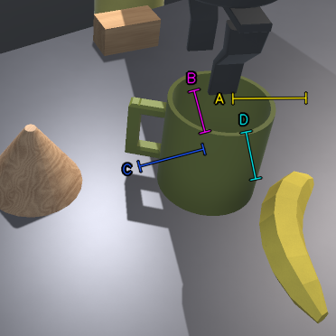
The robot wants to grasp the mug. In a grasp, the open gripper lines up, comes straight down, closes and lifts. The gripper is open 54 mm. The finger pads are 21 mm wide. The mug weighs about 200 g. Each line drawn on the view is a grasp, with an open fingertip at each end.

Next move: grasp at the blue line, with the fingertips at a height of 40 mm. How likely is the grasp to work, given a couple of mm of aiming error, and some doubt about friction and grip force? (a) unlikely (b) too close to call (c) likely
c
